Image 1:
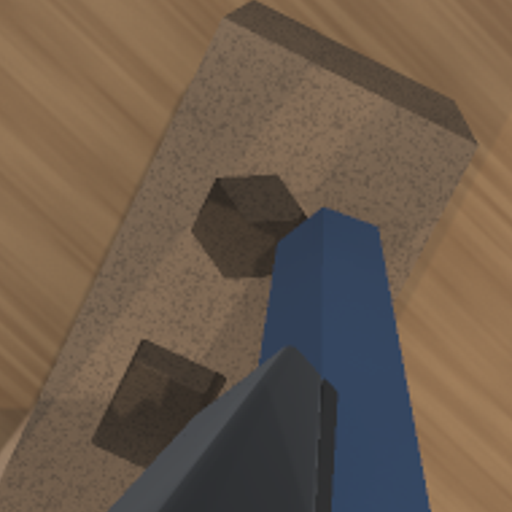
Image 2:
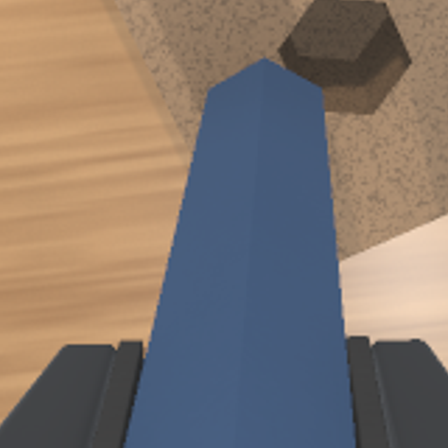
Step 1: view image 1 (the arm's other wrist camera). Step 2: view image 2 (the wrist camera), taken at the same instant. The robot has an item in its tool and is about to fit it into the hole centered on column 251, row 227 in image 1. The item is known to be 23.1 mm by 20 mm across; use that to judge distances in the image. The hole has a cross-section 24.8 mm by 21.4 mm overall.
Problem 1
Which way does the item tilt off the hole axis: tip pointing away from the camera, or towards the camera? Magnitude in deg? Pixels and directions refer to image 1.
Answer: 1° away
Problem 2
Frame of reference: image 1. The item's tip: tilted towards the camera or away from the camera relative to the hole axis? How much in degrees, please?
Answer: 1° away
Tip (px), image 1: (332, 262)
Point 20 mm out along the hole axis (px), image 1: (238, 259)
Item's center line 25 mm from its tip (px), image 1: (333, 309)
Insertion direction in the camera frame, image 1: [-0.01, -0.17, 0.98]
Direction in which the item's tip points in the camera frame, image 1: [-0.05, -0.17, 0.98]
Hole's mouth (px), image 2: (345, 56)
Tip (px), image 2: (265, 120)
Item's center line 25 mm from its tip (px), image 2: (262, 174)
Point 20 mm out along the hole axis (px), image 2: (353, 86)
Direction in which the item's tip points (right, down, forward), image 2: [0.01, -0.21, 0.98]
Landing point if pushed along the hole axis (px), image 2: (265, 108)
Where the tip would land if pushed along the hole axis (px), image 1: (333, 251)
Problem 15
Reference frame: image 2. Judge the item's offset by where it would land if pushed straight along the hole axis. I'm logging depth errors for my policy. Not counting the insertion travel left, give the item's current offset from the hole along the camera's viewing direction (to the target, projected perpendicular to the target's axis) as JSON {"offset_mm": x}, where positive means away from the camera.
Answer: {"offset_mm": 7.9}
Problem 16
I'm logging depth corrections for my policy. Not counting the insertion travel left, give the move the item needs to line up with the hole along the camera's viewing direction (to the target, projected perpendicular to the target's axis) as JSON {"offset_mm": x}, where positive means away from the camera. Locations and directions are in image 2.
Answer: {"offset_mm": -7.9}
